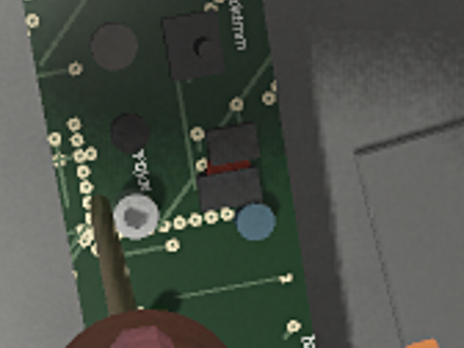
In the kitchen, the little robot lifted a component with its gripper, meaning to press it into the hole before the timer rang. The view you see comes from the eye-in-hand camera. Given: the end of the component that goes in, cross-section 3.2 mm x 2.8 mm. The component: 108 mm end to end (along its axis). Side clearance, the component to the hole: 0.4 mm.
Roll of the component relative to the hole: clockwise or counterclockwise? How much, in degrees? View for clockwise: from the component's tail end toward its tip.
Unclear from this view: probably between 28° clockwise and 4° counterclockwise. A closer look or another angle would help.
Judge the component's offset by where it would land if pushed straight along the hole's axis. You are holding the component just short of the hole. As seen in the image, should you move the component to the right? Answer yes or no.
Yes
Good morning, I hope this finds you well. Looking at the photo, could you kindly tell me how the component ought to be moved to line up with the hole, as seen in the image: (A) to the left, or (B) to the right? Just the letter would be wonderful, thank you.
B
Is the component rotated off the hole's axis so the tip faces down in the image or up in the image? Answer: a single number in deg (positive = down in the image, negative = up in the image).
-3
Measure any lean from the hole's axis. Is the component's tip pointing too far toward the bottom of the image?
No
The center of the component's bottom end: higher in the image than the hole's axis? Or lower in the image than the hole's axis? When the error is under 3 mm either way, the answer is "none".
Higher
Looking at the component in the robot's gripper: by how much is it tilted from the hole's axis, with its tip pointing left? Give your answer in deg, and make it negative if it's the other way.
0
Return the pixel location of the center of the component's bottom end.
(99, 204)
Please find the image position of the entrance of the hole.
(136, 216)
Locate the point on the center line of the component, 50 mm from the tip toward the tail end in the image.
(127, 326)
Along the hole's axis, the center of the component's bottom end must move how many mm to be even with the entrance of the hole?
Can't tell exactly when looking along the axis: probably 11 to 32 mm. A side view would help.
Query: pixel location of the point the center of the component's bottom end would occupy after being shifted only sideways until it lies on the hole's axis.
(144, 237)
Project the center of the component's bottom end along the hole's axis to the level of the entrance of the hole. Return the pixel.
(93, 186)
